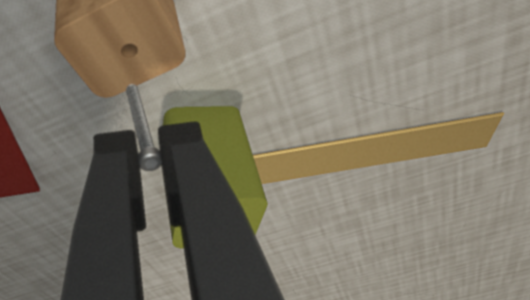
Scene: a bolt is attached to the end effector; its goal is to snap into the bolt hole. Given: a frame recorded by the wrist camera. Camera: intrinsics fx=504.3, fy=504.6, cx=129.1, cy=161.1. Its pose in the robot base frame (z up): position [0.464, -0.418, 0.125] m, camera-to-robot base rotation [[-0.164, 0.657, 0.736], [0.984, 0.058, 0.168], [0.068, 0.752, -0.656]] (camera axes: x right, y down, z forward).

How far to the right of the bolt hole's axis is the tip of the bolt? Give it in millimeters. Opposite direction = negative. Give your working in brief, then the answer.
Leading end at (131, 89), bolt hole at (129, 50)
Gap along the axis ≈ 13.0 mm
Pushed straight in, it lands at (128, 54)
Its miss has a component of 1.7 px left
Scale that way ≈ 4.03 px/mm
Offset = 1.7 / 4.03 = 0.4 mm
So: -0.4
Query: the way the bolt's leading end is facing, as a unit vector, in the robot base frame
[0.13, -0.05, -0.99]
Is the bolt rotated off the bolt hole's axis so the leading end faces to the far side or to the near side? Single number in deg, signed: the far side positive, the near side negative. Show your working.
Leading end at (131, 89)
20 mm back along its center line: (146, 143)
If it were straight, that would be at (138, 152)
The difference has a component of 7.3 px to the near side
At about 3.29 px/mm, that's 7.3 / 3.29 = 2.2 mm
Its back end leans asin(2.2 / 20) = 6° that way, so its leading end points to the far side
So: 6
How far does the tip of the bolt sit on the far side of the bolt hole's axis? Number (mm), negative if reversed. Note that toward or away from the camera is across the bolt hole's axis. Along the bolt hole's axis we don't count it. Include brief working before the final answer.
Leading end at (131, 89), bolt hole at (129, 50)
Gap along the axis ≈ 13.0 mm
Pushed straight in, it lands at (128, 54)
Its miss has a component of 3.9 px to the far side
Scale that way ≈ 3.29 px/mm
Offset = 3.9 / 3.29 = 1.2 mm
So: 1.2
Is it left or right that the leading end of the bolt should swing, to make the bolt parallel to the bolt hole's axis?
right
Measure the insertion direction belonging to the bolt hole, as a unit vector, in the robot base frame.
[0.00, 0.00, -1.00]
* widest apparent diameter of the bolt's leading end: 12 px
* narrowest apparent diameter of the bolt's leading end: 10 px
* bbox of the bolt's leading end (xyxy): [125, 83, 138, 94]
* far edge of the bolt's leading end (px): (132, 94)
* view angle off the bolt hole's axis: 37°
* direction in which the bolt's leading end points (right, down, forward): [-0.14, -0.66, 0.74]
